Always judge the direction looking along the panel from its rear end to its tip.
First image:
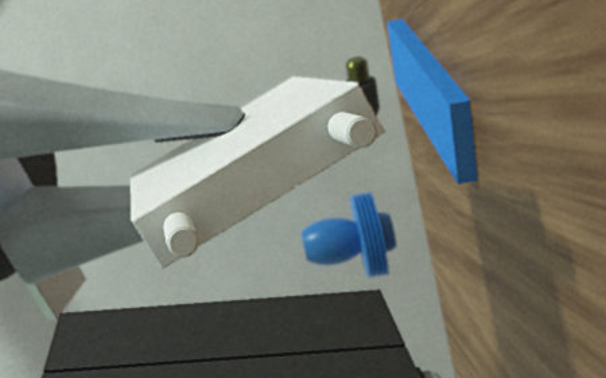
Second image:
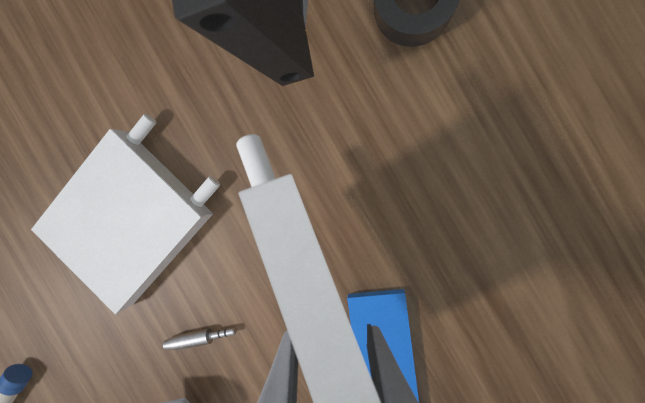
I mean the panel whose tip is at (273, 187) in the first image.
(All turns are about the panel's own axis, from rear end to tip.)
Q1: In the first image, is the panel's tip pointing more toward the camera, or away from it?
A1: toward

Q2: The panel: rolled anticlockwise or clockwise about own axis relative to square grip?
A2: clockwise

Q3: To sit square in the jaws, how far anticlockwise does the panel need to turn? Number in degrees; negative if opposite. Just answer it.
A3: +6.3
